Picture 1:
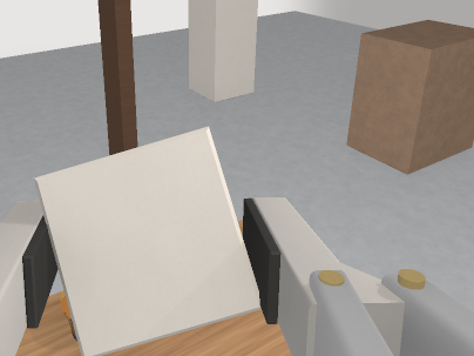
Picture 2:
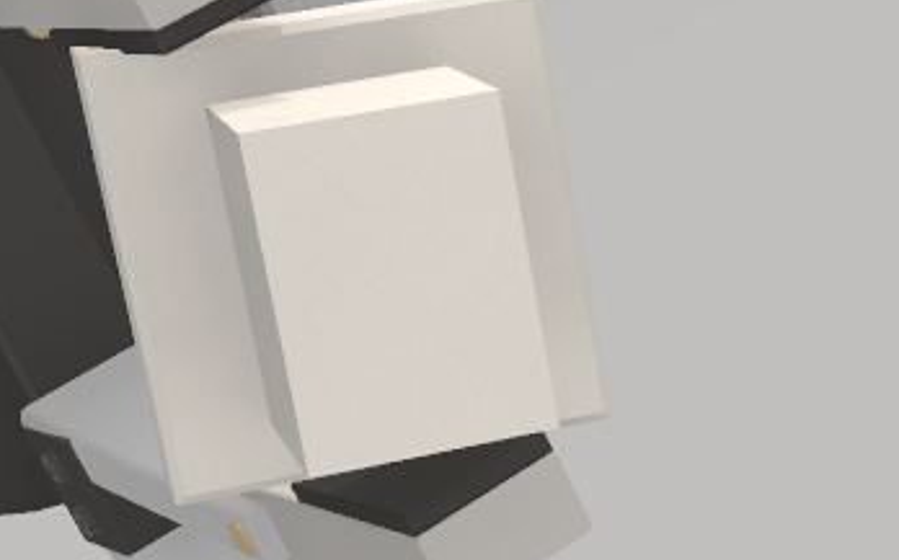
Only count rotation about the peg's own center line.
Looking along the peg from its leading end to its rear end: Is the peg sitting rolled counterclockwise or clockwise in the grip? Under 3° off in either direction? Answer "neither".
clockwise
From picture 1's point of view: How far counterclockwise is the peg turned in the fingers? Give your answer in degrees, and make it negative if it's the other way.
+15.8
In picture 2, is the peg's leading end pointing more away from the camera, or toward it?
toward
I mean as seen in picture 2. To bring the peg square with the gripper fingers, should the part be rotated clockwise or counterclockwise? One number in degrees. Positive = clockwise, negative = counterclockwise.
-15.8
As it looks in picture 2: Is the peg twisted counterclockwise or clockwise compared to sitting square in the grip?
clockwise
